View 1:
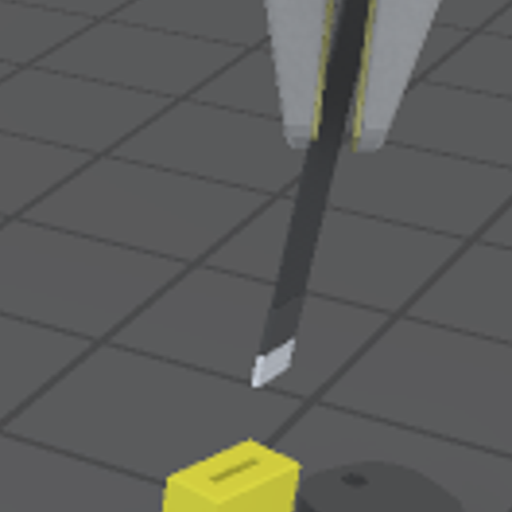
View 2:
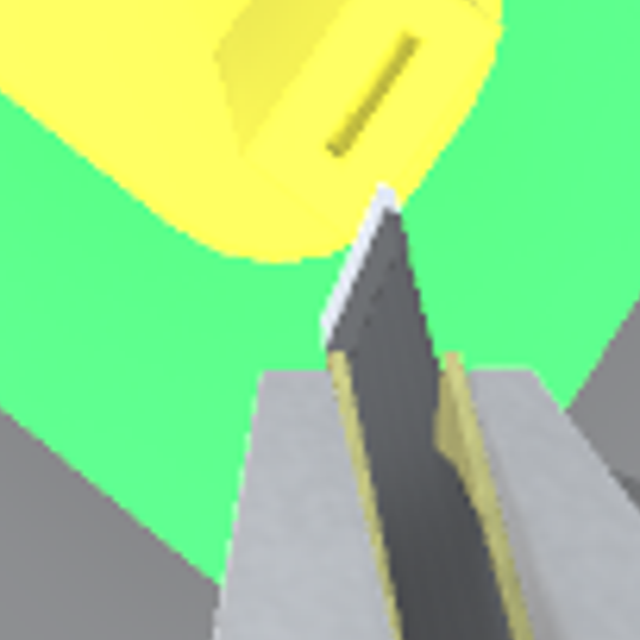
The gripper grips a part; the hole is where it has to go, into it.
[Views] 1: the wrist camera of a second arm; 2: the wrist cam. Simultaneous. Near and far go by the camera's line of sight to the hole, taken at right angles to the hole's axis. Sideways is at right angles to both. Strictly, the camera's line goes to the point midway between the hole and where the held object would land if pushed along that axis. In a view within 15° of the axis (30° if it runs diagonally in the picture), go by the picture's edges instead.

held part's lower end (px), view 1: (269, 376)
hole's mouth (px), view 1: (234, 468)
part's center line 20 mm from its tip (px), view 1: (307, 218)
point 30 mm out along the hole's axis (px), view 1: (273, 235)
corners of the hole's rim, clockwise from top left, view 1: (208, 476), (252, 456), (260, 460), (216, 481)
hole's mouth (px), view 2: (373, 96)
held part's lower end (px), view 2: (357, 254)
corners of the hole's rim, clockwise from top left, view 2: (405, 30), (423, 44), (342, 163), (324, 149)
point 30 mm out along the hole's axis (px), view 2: (464, 263)
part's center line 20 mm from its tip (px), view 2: (389, 412)
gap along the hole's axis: 0.0099 m
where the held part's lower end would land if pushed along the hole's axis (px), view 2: (335, 200)
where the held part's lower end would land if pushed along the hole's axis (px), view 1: (257, 448)
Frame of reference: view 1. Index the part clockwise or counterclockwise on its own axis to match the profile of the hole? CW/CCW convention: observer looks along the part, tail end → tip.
clockwise
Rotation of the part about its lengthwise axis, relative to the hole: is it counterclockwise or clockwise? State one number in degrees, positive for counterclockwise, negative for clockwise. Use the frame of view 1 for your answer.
11.4
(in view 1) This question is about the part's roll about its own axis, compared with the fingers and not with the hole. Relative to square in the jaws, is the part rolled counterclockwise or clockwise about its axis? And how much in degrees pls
25.0 degrees clockwise
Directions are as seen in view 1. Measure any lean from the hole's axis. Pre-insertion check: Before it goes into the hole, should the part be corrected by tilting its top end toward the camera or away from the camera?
Its top end should be tilted 1.6° toward the camera.
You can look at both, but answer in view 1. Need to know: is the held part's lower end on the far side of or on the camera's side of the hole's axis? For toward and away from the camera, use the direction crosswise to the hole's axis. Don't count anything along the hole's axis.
far side
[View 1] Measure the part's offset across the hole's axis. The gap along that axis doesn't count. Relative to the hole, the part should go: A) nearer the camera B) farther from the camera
A
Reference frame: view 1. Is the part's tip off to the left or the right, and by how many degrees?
The left, 3.2°
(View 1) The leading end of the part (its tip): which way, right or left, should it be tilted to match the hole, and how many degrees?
Right, 3.2°
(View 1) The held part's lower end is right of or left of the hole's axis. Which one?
right
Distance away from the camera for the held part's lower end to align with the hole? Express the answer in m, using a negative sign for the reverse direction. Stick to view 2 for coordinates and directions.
-0.0041
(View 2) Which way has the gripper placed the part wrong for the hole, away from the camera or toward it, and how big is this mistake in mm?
Away from the camera, 4.1 mm.
